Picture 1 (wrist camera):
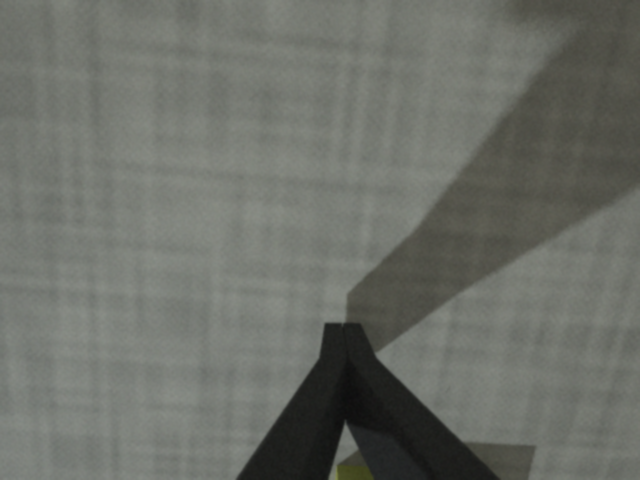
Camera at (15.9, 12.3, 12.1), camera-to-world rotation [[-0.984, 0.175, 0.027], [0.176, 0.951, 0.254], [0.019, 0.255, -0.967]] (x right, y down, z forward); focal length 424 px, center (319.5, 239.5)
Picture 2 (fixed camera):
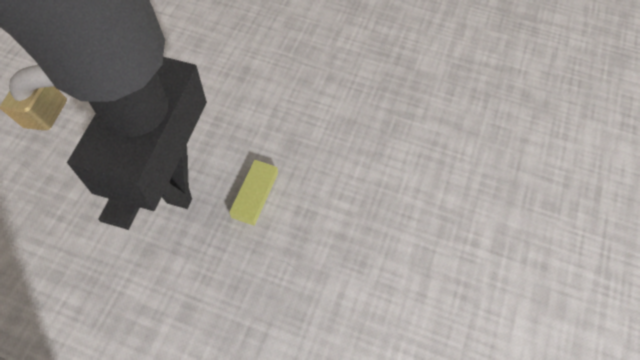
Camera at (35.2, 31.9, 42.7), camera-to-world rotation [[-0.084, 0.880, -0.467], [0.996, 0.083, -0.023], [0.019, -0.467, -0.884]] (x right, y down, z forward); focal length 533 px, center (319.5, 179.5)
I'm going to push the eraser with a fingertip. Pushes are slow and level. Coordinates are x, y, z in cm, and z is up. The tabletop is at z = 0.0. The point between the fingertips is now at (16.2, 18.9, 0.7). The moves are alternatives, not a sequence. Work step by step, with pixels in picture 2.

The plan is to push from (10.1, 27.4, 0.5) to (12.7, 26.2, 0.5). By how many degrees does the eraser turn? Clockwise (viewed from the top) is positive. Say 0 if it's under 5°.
Center of mass: (254, 192)
Path: (285, 149) to (268, 173)
The line of the push goes through the center of mass.
That leaves almost no lever to turn it.
Answer: 0

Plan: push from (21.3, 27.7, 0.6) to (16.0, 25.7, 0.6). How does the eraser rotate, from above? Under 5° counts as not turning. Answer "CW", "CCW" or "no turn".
Center of mass: (254, 192)
Path: (273, 267) to (258, 206)
The line of the push goes through the center of mass.
The fingertip meets that side 55° from head-on, so it slides along it, and the force ends up left of the center of mass.
That turns it clockwise.
Answer: CW

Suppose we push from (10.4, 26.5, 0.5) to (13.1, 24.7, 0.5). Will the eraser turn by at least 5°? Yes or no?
Center of mass: (254, 192)
Path: (274, 152) to (251, 176)
Looking along the push, its line passes 1.3 cm right of the center of mass.
Pushing on the right turns it counterclockwise.
Answer: Yes

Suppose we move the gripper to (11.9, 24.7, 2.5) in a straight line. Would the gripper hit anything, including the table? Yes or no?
Path of the gripper's tip: (179, 201) to (250, 154)
Height above the table: 0.7 cm to 2.5 cm
Nothing is in the way.
Answer: No

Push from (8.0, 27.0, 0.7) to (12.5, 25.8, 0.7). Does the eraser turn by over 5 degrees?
Center of mass: (254, 192)
Path: (283, 129) to (264, 171)
The line of the push goes through the center of mass.
That leaves almost no lever to turn it.
Answer: No.

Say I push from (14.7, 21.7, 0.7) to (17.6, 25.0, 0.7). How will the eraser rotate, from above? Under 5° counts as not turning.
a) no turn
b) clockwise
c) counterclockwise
Center of mass: (254, 192)
Path: (215, 188) to (246, 222)
Looking along the push, its line passes 2.3 cm right of the center of mass.
Pushing on the right turns it counterclockwise.
Answer: c
